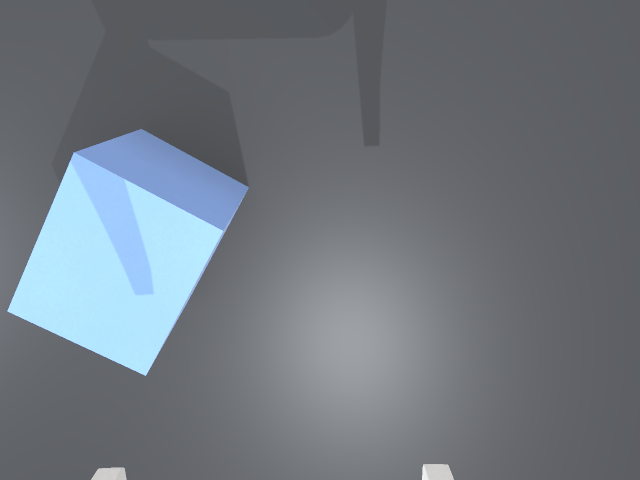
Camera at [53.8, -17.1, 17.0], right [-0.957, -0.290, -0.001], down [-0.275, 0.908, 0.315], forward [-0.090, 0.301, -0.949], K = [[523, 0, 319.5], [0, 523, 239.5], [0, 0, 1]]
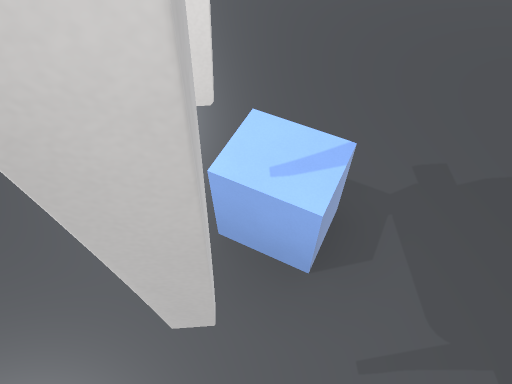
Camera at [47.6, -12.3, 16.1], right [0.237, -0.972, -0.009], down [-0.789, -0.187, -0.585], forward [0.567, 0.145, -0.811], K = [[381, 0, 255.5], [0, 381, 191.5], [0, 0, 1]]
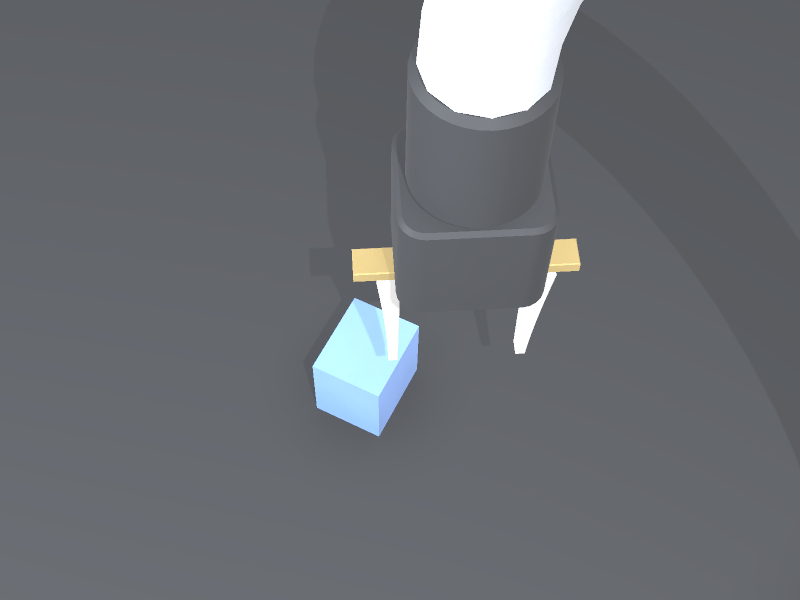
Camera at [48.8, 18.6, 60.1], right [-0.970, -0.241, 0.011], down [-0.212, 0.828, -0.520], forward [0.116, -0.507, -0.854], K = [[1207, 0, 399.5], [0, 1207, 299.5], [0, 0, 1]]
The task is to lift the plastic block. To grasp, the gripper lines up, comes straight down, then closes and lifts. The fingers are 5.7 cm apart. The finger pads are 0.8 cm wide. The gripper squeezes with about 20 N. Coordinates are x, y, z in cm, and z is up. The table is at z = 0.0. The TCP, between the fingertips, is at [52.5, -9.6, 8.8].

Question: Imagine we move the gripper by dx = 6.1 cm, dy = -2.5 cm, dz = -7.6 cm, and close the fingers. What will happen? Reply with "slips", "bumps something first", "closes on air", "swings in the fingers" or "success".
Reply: bumps something first
